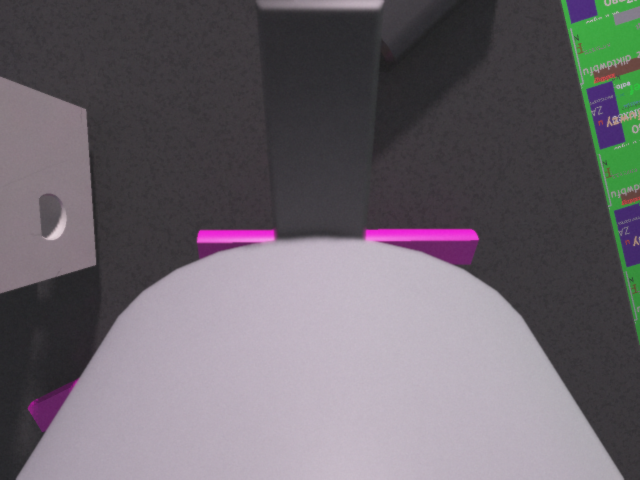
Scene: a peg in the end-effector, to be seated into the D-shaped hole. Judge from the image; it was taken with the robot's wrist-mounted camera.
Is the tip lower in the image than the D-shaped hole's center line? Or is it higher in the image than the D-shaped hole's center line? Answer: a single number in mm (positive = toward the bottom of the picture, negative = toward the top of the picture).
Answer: 8.5

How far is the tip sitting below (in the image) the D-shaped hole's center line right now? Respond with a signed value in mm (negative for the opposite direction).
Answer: 8.5

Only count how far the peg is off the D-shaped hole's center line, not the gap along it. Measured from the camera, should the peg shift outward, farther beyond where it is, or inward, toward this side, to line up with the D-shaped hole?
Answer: Inward

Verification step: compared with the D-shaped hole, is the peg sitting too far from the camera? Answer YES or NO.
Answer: YES

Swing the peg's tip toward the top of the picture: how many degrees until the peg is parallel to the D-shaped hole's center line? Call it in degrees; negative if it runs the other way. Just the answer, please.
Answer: 0

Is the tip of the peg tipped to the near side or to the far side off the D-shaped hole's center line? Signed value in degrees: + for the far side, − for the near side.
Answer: -7

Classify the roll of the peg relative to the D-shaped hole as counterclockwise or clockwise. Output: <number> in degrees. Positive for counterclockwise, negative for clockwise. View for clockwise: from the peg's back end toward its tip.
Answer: 26

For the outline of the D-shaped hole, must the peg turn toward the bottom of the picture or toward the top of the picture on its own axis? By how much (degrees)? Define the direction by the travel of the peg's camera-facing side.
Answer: up, 26 deg
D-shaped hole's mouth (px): [50, 216]
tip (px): [200, 249]
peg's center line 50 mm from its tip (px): [379, 247]
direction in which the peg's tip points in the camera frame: [-0.99, 0.01, -0.12]
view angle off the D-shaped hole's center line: 55 deg
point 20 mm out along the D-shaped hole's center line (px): [130, 216]
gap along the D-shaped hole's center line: 34.8 mm
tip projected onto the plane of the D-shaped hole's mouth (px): [72, 249]
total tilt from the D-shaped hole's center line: 7 deg
